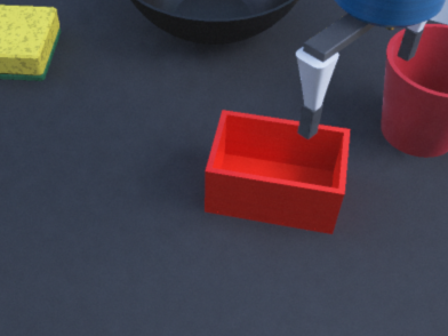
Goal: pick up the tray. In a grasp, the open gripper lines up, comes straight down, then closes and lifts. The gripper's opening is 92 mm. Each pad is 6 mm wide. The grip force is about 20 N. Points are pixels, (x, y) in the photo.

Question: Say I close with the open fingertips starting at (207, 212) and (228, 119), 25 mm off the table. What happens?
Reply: It's held firmly, and lifts cleanly.
